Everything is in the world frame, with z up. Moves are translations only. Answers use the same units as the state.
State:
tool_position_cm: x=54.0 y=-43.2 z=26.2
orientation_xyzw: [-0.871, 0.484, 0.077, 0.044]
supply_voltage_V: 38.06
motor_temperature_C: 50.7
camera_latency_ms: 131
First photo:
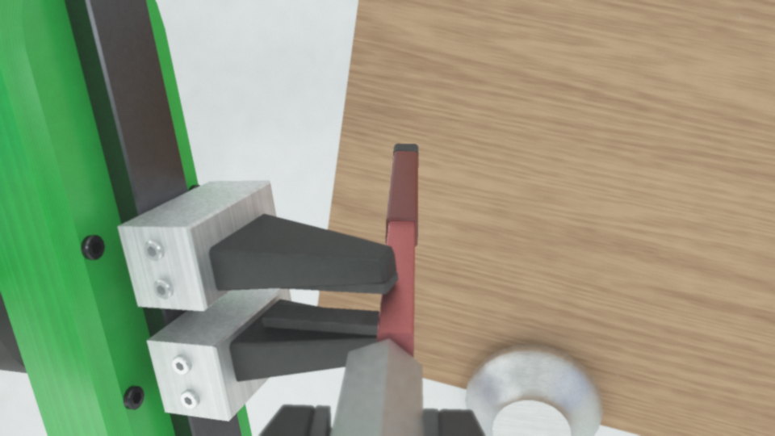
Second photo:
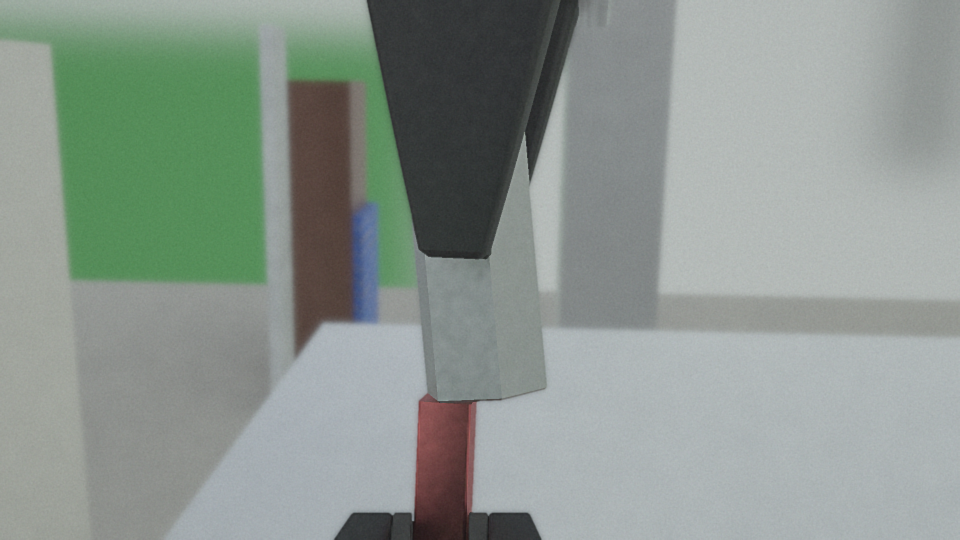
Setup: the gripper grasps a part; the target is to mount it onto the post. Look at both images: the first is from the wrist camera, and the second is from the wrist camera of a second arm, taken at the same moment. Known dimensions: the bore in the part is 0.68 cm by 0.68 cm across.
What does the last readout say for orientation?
[-0.871, 0.484, 0.077, 0.044]
